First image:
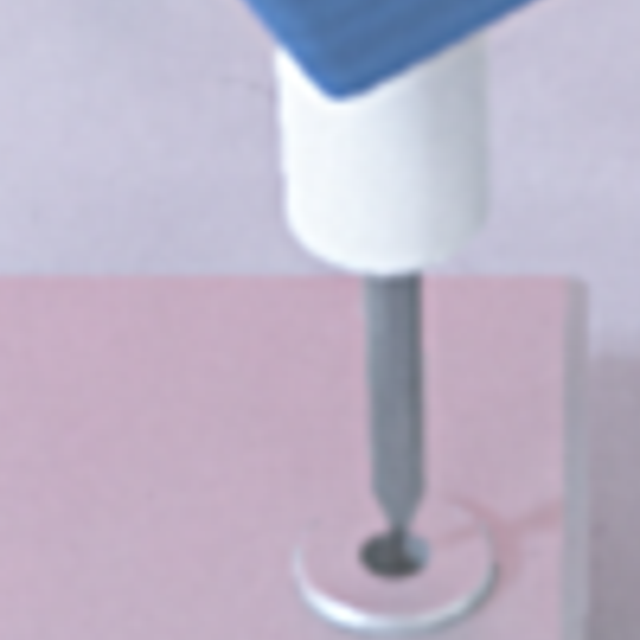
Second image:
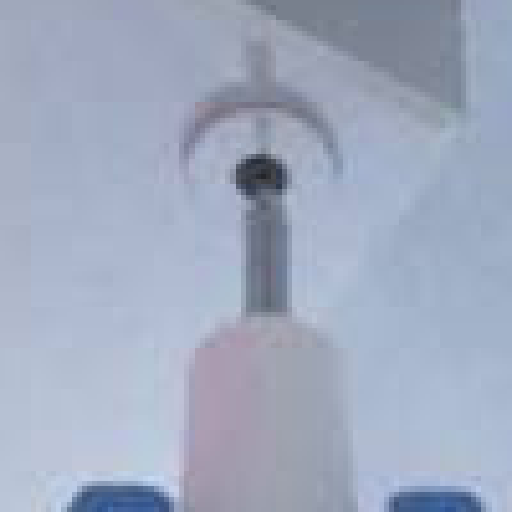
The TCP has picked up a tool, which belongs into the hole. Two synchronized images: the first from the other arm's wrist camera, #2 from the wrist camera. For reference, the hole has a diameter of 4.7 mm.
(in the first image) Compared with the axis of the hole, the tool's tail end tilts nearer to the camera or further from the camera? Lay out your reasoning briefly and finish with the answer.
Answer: If it were straight, the tool would be seen about 49° from end-on
It's seen about 45° from end-on
Its tail end leans 49 - 45 = 4° nearer to the camera, so its leading end points further from the camera
=> nearer
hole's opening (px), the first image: [395, 554]
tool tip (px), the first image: [401, 544]
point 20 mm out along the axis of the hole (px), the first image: [382, 294]
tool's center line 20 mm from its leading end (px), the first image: [392, 298]
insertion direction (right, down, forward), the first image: [0.04, 0.72, 0.70]
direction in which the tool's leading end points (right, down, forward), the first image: [0.03, 0.66, 0.75]
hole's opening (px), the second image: [261, 178]
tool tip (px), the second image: [265, 182]
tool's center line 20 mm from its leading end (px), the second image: [266, 324]
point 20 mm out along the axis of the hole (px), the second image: [242, 314]
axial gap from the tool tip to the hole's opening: 1.0 mm
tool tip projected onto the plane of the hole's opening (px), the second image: [266, 175]
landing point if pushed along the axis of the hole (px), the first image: [401, 557]
